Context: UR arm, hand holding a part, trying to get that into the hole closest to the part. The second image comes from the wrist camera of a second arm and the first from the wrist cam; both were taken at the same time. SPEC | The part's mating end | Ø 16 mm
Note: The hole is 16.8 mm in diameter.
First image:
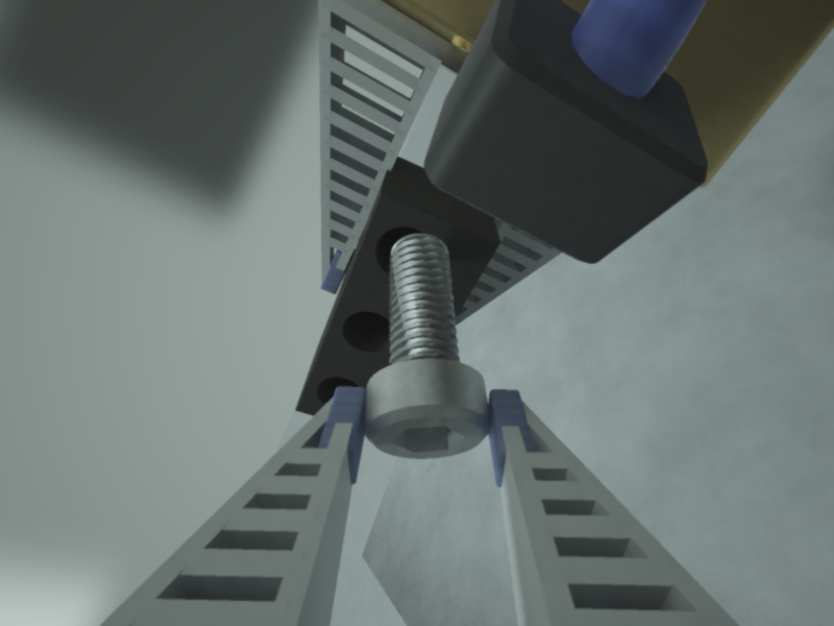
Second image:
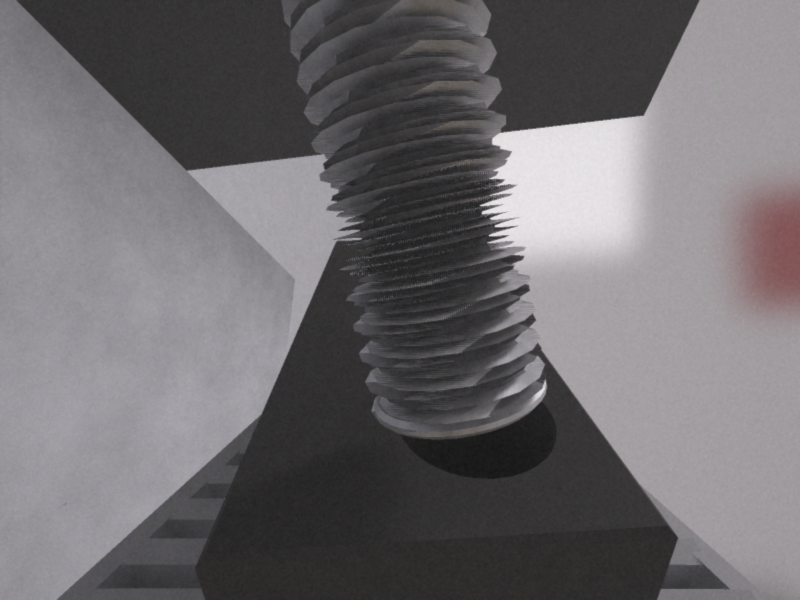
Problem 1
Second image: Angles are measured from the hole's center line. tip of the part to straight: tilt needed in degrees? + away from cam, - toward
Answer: +12°

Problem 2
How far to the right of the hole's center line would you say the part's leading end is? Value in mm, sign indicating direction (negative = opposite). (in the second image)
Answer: -1.6

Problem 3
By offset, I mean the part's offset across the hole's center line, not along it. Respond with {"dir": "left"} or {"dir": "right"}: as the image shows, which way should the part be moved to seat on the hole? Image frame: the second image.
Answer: {"dir": "right"}

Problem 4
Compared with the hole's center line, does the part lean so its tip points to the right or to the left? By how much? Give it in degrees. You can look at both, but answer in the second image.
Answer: Right, 13°

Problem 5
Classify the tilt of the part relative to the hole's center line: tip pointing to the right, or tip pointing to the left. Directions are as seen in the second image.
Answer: Right

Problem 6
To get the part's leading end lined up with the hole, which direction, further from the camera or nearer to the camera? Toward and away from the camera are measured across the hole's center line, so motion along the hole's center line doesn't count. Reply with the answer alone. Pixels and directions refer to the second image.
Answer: Further
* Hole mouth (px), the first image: (404, 253)
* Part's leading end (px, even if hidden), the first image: (419, 254)
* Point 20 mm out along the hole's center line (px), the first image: (400, 291)
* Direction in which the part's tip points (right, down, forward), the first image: [-0.04, -0.78, 0.62]
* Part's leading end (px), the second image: (458, 396)
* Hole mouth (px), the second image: (474, 416)
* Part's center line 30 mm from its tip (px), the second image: (391, 49)
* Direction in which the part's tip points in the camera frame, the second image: [0.20, 0.97, 0.14]
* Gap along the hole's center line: 6.2 mm
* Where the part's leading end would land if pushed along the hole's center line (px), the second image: (456, 449)
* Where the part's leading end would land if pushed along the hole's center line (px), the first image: (419, 243)

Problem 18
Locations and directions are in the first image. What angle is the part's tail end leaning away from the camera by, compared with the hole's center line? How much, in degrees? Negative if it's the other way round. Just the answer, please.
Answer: 17
